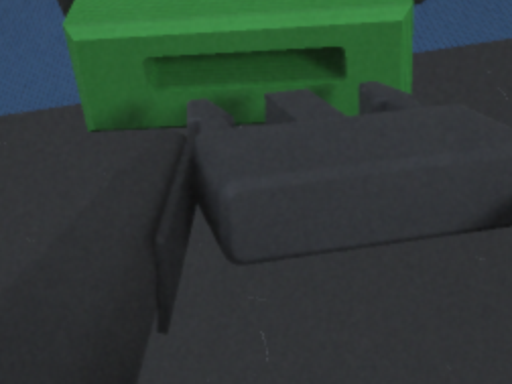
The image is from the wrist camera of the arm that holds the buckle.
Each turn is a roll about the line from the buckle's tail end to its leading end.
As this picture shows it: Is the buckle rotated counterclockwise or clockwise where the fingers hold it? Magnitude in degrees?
counterclockwise, 3 degrees

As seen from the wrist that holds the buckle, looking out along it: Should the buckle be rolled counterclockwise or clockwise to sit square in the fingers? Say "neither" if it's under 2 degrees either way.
clockwise

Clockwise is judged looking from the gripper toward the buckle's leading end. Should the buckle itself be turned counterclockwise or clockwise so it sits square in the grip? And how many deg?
clockwise, 3 degrees
